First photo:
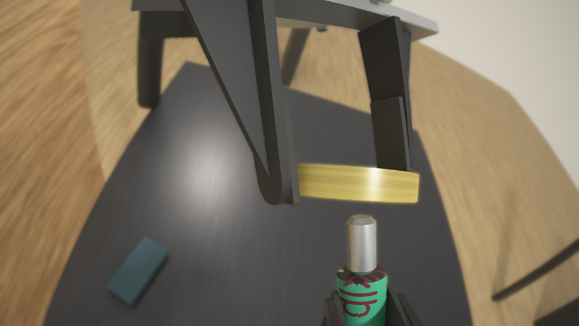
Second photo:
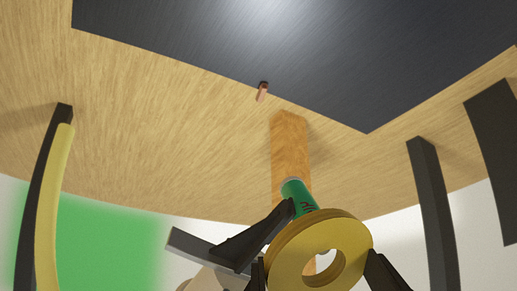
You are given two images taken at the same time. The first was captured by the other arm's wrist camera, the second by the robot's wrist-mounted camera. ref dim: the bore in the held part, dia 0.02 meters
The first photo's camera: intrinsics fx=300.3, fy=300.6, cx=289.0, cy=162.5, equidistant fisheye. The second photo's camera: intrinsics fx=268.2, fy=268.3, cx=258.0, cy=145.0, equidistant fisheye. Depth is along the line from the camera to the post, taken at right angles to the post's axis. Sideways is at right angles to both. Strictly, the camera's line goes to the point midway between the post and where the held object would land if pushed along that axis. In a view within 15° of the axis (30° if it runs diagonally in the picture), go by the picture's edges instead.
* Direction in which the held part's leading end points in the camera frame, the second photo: [-0.26, -0.23, 0.94]
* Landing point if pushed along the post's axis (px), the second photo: [311, 247]
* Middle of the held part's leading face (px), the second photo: [315, 257]
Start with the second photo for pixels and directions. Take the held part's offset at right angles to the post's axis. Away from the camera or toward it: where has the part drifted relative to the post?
Toward it
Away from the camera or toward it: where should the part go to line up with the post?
Away from it
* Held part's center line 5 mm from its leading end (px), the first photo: [344, 181]
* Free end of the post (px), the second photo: [323, 249]
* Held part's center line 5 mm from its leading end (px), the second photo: [321, 264]
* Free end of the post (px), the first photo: [360, 216]
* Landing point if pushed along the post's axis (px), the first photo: [344, 219]
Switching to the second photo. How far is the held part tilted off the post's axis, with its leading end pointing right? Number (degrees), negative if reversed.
-9
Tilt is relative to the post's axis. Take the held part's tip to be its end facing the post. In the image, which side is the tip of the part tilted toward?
Left
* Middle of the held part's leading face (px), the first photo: [343, 196]
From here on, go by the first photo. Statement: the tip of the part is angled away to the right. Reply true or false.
false
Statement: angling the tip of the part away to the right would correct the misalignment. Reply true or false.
true
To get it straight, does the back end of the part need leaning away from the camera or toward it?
Toward the camera
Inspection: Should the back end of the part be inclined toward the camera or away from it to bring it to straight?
The back end should be inclined 7° toward the camera.
